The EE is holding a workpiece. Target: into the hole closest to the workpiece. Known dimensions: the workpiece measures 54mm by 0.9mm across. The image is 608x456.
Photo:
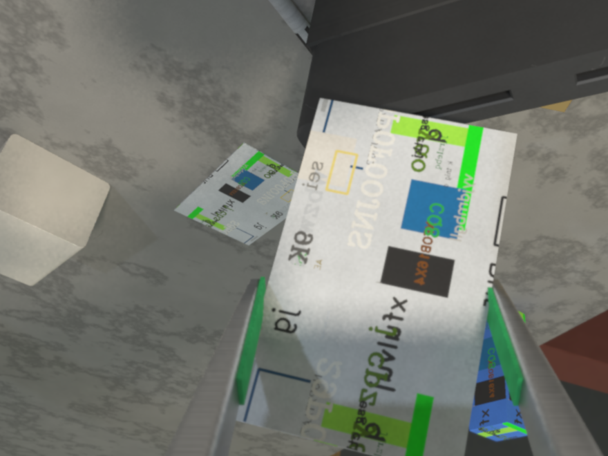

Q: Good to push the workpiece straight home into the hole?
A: Not yet. Tilt the workpiece's rear end 9° right and 18° towards the camera, pivoting on its tip. Turn it 23° counterclockwise, as seen from its rear end. Shift the workpiece 12.9 mm away from the camera. Then push it straight in.
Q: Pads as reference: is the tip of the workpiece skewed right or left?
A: Right
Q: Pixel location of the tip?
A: (416, 115)
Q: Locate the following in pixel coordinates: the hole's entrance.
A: (415, 117)
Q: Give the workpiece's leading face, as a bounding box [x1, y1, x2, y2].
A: [325, 98, 512, 133]
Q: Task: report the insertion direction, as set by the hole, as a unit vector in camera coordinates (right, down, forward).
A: [0.09, -0.80, 0.59]
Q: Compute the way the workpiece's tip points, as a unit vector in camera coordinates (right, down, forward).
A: [0.23, -0.93, 0.30]
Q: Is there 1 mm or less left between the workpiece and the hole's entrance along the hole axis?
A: No
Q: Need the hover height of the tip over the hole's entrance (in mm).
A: 12.3 mm
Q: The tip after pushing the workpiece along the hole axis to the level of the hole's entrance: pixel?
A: (418, 84)
